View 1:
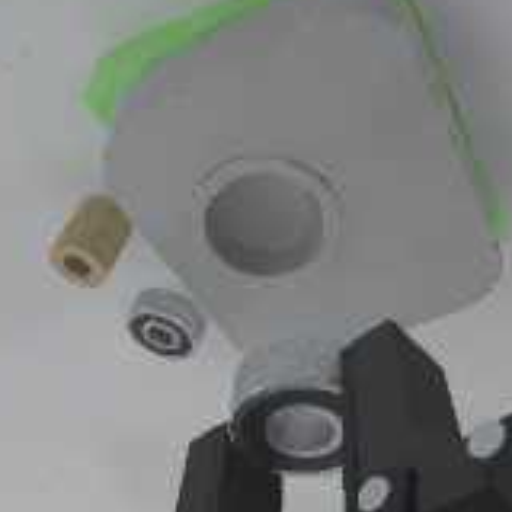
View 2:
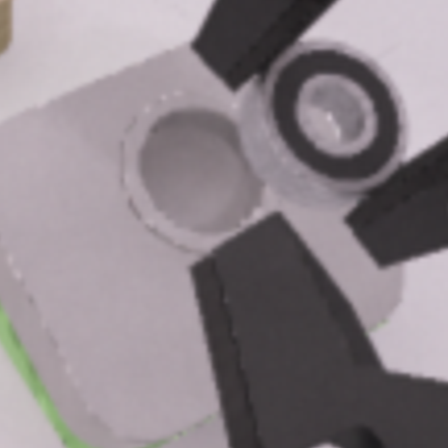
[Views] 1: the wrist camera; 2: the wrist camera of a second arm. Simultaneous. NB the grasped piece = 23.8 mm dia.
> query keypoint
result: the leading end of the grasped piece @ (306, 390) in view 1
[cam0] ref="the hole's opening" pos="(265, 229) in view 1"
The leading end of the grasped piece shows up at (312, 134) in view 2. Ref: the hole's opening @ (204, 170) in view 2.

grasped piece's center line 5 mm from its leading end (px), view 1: (305, 413)
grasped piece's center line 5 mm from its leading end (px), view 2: (326, 123)
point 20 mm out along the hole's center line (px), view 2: (242, 134)
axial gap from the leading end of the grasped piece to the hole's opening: 46 mm
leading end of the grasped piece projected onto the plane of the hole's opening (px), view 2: (212, 215)
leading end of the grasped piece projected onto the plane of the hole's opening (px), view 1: (308, 224)

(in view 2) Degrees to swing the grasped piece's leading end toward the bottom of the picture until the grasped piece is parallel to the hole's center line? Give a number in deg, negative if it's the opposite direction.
0.0

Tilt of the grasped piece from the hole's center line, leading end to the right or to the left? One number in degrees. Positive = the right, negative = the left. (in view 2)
0.0

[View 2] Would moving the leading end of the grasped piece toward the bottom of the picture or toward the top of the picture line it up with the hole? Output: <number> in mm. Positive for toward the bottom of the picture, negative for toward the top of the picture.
-9

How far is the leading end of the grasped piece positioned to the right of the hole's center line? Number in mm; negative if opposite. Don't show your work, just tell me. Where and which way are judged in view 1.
9

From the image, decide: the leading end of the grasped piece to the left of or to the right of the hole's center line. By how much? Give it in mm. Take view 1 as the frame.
right, 9 mm
